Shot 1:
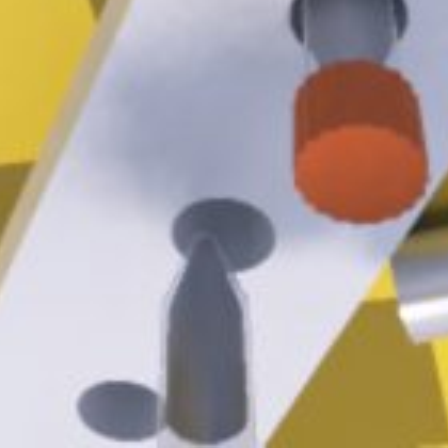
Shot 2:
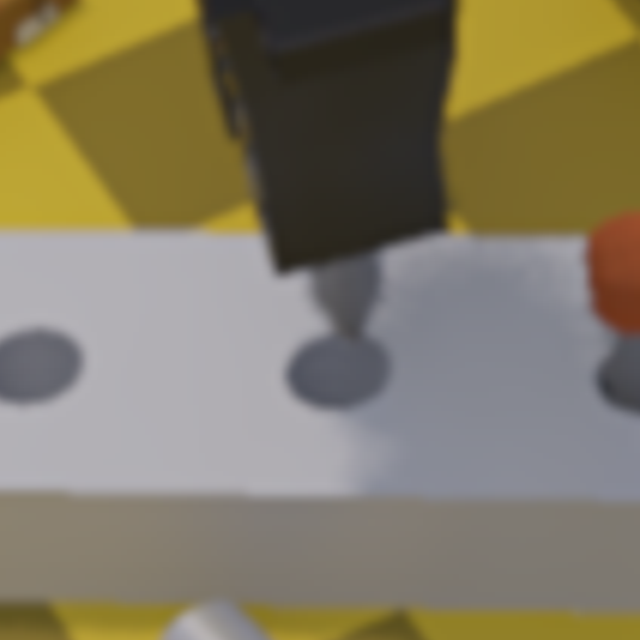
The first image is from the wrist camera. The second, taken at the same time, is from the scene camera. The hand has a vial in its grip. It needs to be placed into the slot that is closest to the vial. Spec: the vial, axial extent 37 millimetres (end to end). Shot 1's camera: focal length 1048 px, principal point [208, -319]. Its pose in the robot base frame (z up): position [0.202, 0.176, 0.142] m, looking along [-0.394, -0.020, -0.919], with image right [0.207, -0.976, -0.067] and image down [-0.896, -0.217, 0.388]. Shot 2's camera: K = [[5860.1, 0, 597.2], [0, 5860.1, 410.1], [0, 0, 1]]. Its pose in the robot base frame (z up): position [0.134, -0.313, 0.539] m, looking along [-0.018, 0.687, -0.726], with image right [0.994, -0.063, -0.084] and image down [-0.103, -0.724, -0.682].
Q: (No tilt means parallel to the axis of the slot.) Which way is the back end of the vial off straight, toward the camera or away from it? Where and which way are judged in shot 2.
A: Toward the camera, by 4.7°.

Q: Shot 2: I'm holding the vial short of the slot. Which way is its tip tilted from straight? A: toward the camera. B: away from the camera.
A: B

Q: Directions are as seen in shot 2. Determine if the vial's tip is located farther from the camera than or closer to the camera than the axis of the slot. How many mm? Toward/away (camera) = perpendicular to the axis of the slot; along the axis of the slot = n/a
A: 2.4 mm farther

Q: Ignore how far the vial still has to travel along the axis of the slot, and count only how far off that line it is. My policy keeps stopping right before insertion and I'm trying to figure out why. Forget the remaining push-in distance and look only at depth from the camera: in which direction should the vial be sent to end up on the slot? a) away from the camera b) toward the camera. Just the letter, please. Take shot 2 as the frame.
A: b
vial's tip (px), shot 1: [204, 238]
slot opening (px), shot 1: [223, 236]
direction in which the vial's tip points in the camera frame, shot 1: [-0.02, -0.38, 0.92]
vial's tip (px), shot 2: [353, 337]
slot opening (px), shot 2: [338, 370]
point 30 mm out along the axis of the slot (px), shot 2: [307, 186]
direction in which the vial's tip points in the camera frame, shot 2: [0.05, 0.62, 0.78]
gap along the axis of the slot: 2.5 mm
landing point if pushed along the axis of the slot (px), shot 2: [355, 352]
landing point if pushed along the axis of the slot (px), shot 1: [205, 219]
